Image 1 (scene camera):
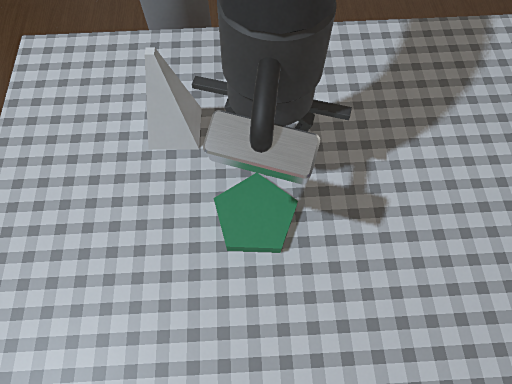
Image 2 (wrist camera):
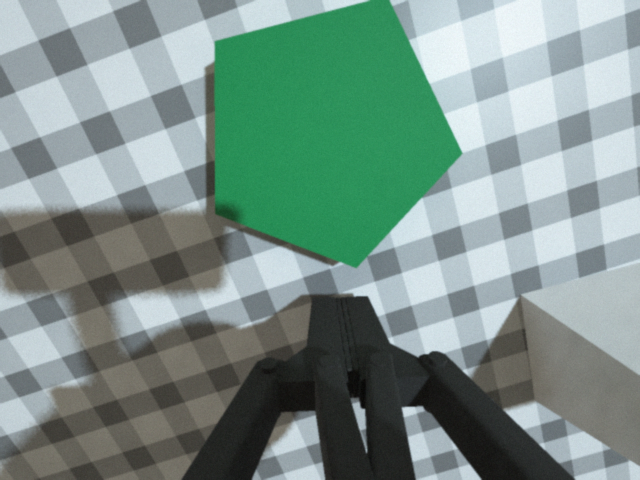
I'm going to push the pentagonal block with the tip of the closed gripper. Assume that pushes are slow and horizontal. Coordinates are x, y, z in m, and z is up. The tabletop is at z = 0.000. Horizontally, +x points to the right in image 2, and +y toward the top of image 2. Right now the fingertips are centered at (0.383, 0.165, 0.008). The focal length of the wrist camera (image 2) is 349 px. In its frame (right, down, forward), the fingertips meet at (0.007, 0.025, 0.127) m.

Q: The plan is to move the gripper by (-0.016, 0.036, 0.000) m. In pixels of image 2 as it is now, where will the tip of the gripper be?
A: (294, 210)

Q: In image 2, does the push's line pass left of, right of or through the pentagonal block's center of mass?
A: Left of it

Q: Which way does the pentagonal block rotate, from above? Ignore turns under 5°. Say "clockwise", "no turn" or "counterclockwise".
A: clockwise
